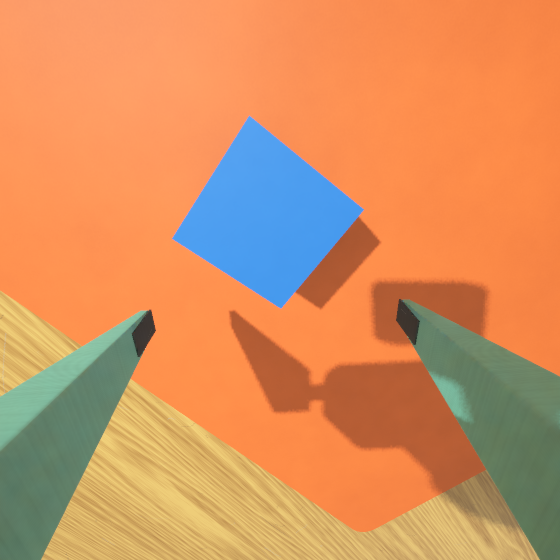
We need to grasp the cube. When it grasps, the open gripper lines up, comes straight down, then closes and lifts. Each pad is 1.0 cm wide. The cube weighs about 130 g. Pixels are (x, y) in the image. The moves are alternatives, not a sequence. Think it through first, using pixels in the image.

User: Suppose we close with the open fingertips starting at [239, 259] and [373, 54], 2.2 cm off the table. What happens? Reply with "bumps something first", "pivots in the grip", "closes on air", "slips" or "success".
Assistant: Way in: clear.
The fingers overlap it by 3.0 cm from their tips.
Width at the pads: 5.1 cm
Once gripped, the pads press on it head-on.
Weight: about 130 g
Center of mass: [267, 210], 0.2 cm horizontally from the middle of where it's gripped
The pads can hold that.
Answer: success

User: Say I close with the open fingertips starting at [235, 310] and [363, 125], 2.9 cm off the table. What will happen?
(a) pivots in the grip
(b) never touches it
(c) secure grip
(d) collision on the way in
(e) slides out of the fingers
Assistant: Way in: clear.
The fingers overlap it by 2.3 cm from their tips.
Width at the pads: 5.2 cm
Once gripped, the pads press on it head-on.
Weight: about 130 g
Center of mass: [267, 210], 1.4 cm horizontally from the middle of where it's gripped
The pads can hold that.
Answer: c
